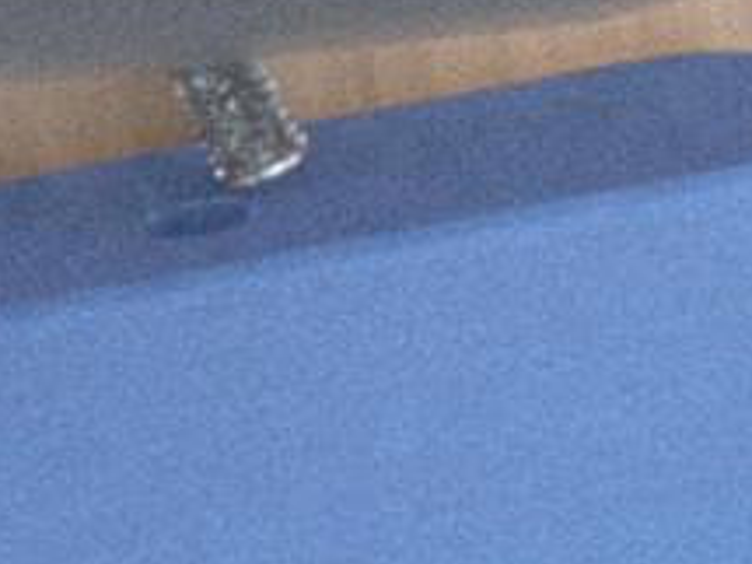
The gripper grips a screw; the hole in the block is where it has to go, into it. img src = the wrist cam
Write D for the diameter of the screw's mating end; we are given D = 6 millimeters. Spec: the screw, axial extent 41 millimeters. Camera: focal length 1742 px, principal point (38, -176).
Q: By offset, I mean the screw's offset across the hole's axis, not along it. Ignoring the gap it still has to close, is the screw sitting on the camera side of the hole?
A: No
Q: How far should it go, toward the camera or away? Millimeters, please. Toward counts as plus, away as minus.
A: +4.9 mm
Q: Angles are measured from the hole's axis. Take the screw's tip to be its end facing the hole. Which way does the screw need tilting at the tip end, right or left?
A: Left
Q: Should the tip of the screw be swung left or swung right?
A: It should be swung left.
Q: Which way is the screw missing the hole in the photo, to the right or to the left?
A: It's missing it to the right.
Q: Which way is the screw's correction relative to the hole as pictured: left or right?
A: Left
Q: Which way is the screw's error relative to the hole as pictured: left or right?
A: Right
